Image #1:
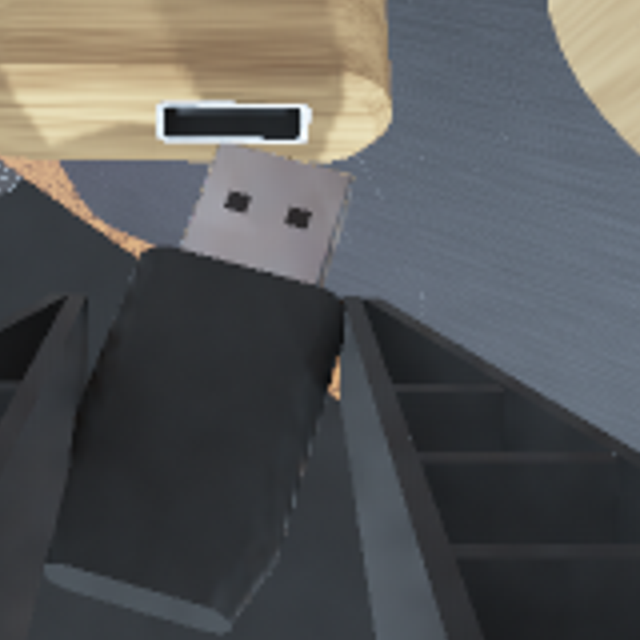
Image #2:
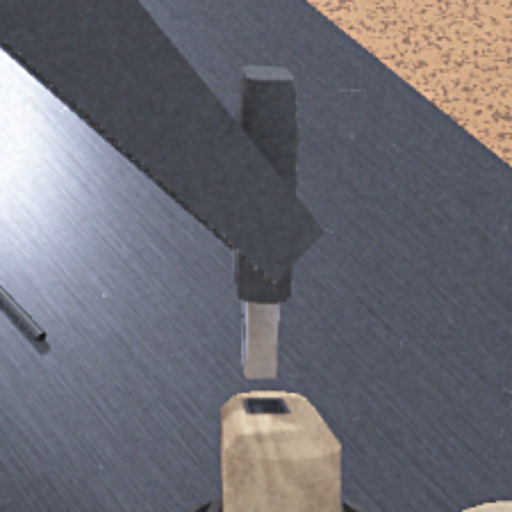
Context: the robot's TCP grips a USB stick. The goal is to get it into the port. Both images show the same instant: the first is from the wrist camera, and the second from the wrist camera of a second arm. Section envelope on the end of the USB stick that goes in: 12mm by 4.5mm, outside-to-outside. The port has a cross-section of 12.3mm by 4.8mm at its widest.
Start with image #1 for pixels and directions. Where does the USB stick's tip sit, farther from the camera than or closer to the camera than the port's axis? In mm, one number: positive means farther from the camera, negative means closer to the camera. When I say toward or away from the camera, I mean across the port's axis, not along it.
-1
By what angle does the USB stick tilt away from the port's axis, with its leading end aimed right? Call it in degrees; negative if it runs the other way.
17
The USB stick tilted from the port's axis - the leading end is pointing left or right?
right
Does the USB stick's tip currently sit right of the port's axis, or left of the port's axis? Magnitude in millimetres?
right, 5 mm
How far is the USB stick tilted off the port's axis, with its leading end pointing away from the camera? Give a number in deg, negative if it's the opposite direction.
-1
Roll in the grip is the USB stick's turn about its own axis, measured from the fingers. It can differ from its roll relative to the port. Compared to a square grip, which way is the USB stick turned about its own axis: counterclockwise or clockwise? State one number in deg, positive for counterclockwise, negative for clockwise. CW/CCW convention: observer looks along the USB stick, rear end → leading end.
0
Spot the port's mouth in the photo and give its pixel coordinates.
[232, 122]
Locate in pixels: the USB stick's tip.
[286, 170]
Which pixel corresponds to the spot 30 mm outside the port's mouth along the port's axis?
[227, 434]
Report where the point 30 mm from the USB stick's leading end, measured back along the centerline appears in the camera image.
[175, 484]
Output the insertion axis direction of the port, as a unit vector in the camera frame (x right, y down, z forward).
[-0.02, -0.81, 0.58]
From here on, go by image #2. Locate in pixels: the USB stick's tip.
[258, 362]
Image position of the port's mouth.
[265, 406]
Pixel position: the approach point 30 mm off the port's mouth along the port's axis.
[265, 184]
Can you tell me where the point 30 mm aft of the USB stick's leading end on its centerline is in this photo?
[265, 148]
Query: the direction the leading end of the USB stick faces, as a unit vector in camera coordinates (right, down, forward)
[-0.06, 0.89, 0.44]
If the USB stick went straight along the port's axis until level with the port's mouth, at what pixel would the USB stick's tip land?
[258, 400]
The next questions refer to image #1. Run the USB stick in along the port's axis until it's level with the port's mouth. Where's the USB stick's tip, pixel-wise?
[285, 118]
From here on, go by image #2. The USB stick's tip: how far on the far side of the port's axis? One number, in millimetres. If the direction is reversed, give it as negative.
5
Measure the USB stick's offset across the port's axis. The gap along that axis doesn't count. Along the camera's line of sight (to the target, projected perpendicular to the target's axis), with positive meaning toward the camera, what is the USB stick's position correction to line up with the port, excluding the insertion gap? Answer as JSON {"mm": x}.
{"mm": 5}
